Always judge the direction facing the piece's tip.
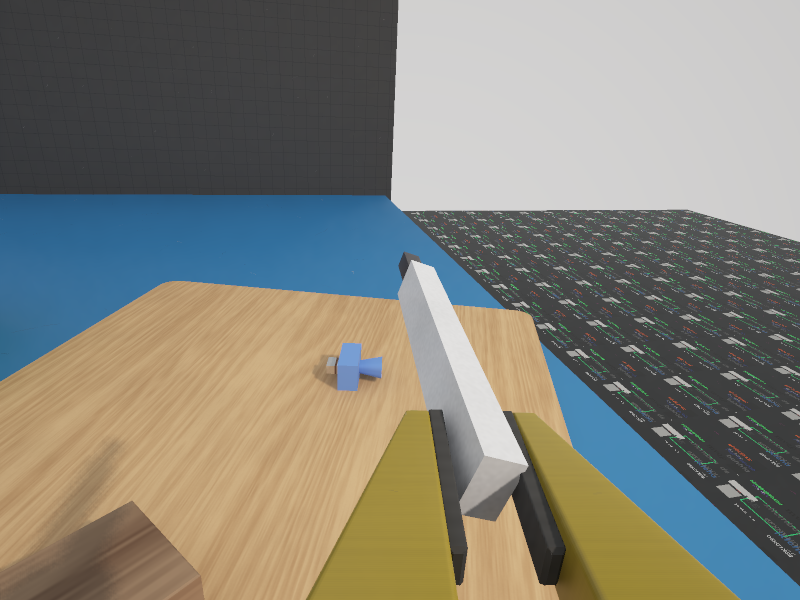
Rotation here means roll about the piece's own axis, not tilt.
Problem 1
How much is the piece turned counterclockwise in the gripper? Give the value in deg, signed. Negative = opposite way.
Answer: +18
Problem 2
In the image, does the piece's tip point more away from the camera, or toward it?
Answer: away
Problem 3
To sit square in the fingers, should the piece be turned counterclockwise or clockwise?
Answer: clockwise
